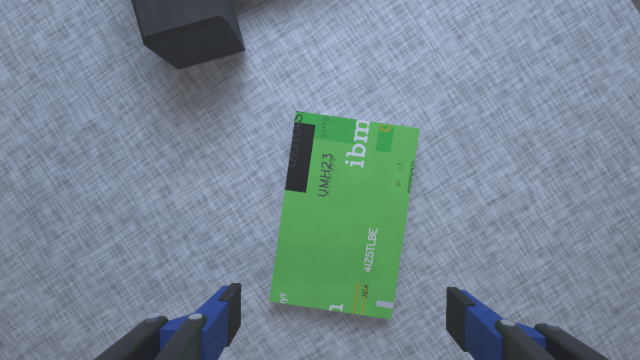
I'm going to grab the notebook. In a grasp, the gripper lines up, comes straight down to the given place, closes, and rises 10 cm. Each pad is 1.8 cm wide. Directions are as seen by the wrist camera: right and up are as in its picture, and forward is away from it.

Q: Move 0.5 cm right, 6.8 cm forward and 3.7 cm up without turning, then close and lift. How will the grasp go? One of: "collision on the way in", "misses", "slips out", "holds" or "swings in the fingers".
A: holds
